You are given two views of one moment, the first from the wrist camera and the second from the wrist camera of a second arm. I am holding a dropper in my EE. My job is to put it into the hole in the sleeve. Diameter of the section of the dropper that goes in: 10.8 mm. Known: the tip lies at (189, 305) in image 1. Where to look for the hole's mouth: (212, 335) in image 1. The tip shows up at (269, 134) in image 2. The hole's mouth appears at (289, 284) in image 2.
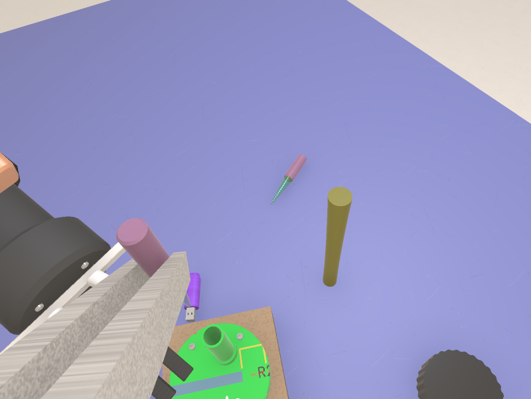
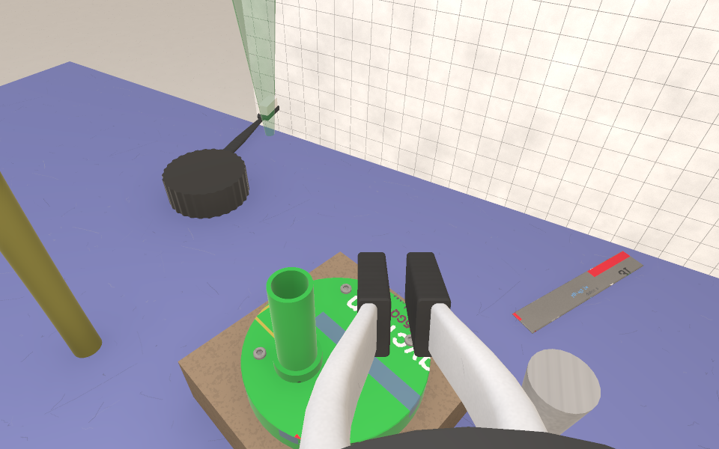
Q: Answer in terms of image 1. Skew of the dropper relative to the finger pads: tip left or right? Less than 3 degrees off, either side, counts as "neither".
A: neither
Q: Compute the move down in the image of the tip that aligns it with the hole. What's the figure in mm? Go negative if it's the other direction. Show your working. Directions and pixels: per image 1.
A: Tip at (189, 305), hole at (212, 335)
Gap along the axis ≈ 58.3 mm
Pushed straight in, it lands at (212, 334)
Its miss has a component of 1.4 px up in the image
Scale that way ≈ 1.5 px/mm
Offset = 1.4 / 1.5 = 0.9 mm
Final answer: 0.9
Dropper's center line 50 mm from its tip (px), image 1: (159, 266)
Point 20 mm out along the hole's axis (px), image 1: (205, 327)
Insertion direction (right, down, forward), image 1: [0.10, 0.59, 0.80]
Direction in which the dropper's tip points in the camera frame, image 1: [0.10, 0.59, 0.80]
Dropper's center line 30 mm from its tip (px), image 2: (254, 6)
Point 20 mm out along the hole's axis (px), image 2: (285, 241)
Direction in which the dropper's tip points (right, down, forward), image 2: [-0.03, 0.74, 0.67]
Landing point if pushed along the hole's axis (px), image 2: (287, 285)
